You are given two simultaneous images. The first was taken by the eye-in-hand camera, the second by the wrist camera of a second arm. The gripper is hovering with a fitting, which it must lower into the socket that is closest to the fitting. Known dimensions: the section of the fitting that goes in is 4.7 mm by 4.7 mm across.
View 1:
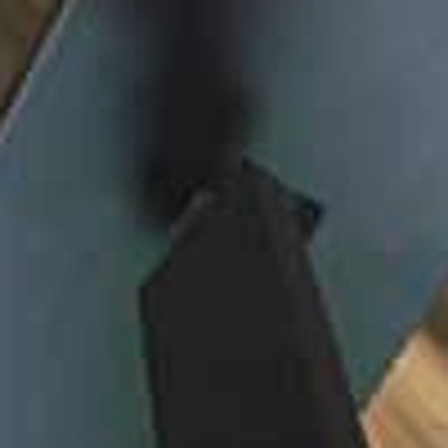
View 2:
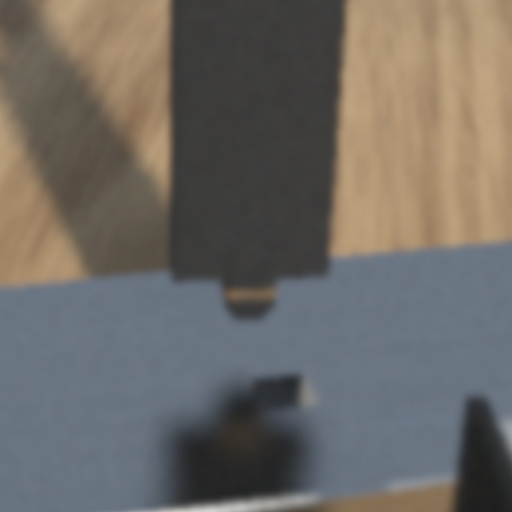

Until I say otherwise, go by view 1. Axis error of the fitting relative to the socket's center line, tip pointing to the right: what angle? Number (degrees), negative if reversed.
-0.2
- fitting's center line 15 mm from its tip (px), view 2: (252,169)
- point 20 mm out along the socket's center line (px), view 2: (299,193)
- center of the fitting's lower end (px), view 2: (247,313)
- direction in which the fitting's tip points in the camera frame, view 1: [-0.12, -0.53, 0.84]
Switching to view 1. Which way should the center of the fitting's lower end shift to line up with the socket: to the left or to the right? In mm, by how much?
right, 6 mm
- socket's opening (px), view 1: (285,219)
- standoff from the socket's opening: 4 mm
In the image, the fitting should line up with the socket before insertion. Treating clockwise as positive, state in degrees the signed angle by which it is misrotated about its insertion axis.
+8.7°
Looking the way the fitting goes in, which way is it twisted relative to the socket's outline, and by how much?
Clockwise, 8.7°
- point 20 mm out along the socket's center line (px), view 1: (311,308)
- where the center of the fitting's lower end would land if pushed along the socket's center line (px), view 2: (244,353)
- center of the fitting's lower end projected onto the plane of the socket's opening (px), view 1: (202,200)
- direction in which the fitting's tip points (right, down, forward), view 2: [0.00, 0.85, 0.52]
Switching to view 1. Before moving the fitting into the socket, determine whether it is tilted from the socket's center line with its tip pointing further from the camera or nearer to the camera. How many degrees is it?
nearer, 2.2 deg
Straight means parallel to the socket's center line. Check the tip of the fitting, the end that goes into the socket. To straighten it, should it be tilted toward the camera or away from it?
Away from it
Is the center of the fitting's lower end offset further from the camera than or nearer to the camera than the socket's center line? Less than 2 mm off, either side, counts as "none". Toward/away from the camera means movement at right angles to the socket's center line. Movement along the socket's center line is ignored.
nearer
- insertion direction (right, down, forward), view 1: [-0.11, -0.50, 0.86]
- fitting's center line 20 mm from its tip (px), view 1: (227,318)
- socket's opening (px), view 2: (284,391)
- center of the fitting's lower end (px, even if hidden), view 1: (206,217)
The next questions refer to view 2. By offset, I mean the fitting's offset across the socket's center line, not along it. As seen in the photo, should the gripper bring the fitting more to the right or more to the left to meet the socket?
It should bring it more to the right.
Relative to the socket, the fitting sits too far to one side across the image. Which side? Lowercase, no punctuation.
left
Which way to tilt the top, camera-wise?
Away from the camera.
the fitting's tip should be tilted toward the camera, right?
yes
